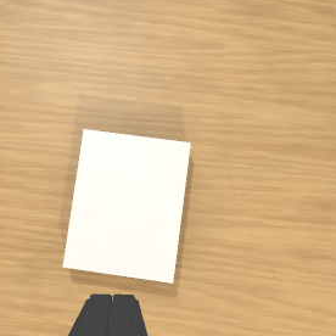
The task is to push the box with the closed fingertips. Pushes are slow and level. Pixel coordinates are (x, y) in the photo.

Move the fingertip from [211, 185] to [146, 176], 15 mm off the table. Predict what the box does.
It slides, and turns counterclockwise by about 20° (seen from above).
